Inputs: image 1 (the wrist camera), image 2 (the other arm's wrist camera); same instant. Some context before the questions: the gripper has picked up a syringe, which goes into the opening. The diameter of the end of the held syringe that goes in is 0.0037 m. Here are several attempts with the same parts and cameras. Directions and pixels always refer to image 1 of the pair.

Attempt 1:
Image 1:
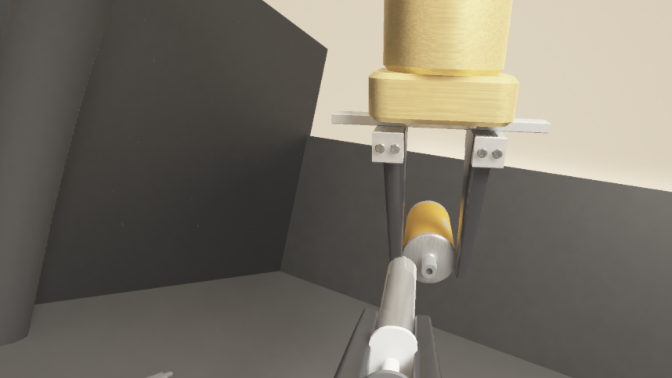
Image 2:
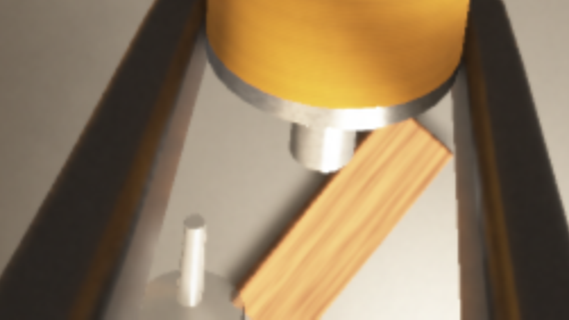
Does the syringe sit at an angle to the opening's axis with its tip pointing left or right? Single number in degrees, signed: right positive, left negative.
0
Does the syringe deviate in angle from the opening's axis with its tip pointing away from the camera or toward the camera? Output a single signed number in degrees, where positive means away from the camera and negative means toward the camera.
0
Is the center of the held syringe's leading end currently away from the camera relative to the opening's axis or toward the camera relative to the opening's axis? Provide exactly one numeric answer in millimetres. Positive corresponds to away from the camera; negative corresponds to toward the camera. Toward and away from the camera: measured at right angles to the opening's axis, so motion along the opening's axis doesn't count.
-11.5
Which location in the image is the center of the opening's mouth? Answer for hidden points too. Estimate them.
[429, 271]
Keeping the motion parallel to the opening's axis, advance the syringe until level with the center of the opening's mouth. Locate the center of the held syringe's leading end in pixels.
[404, 253]
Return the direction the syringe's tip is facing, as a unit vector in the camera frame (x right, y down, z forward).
[0.06, -0.31, 0.95]

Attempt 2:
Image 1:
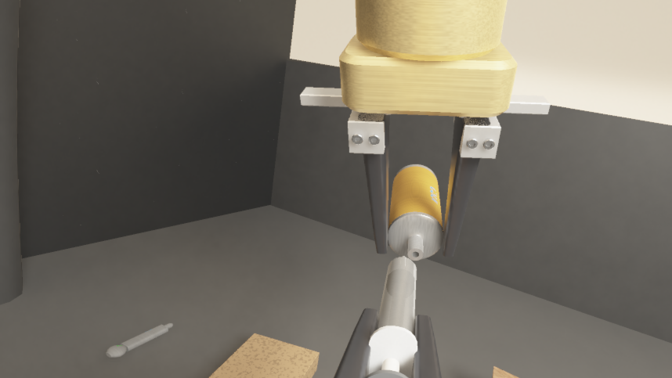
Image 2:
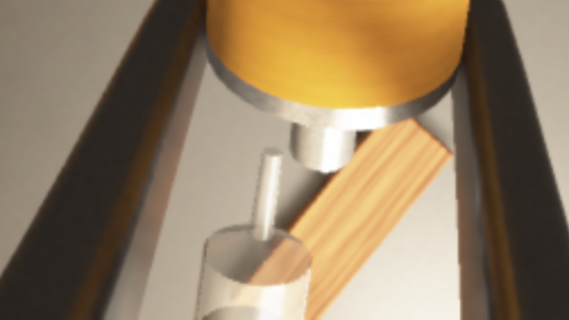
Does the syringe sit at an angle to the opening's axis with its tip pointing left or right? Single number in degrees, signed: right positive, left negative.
+2
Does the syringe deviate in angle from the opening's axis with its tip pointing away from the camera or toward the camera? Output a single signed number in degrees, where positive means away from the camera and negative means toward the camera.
+13
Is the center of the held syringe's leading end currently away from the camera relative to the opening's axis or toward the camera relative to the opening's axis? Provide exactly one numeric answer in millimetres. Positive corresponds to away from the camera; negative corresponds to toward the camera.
+0.9
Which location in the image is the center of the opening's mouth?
[415, 254]
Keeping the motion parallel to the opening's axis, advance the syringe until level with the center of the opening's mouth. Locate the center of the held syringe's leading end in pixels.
[403, 255]
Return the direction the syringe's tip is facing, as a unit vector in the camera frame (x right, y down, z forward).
[0.06, -0.31, 0.95]

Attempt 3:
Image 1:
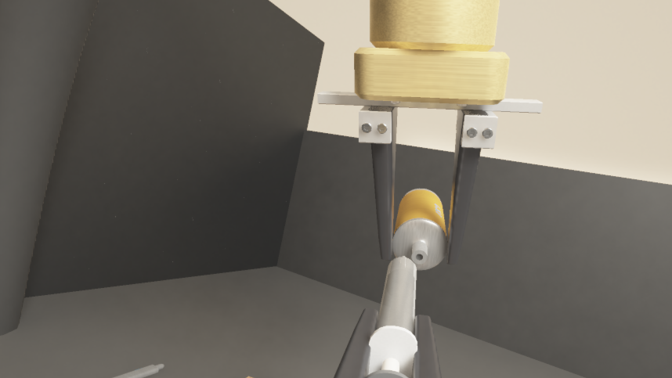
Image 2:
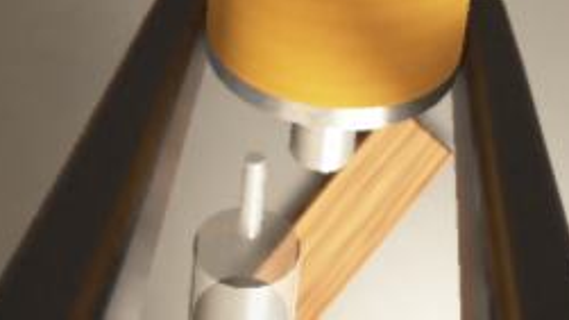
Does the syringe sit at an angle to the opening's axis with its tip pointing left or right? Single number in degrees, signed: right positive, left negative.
0
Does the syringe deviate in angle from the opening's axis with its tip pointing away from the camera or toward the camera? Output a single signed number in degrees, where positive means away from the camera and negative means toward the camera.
0
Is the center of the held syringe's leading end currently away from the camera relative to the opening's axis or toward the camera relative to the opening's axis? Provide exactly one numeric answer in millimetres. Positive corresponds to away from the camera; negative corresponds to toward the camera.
-0.1
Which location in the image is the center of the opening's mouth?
[419, 257]
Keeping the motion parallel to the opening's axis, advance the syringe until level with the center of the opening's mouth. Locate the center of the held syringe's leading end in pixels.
[403, 255]
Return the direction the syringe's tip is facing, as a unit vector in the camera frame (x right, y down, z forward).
[0.06, -0.31, 0.95]

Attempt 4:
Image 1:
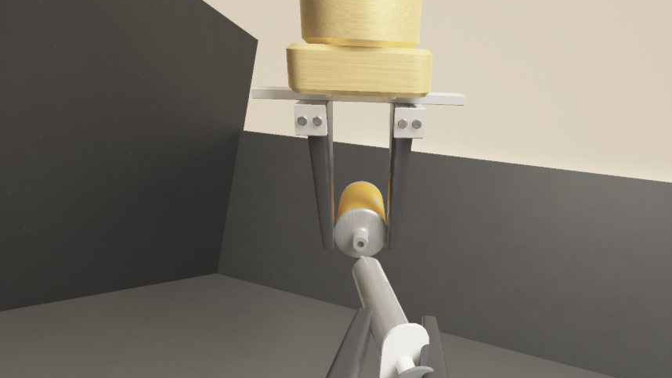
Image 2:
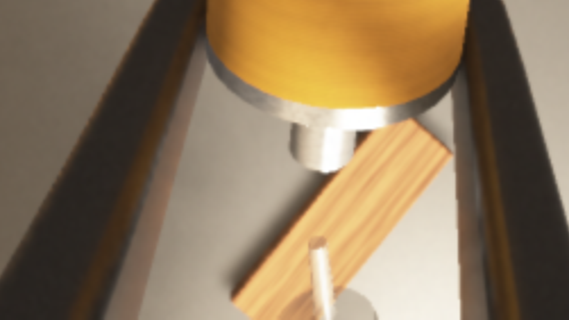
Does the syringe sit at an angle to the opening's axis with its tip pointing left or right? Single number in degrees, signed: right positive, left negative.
-11
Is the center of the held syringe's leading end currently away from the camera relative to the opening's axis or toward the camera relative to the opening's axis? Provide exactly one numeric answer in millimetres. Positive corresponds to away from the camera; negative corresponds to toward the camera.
+1.1
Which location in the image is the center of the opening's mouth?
[360, 244]
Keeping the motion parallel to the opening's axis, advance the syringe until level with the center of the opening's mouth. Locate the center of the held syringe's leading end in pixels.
[361, 245]
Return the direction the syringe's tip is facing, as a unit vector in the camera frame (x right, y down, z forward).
[-0.27, -0.31, 0.91]
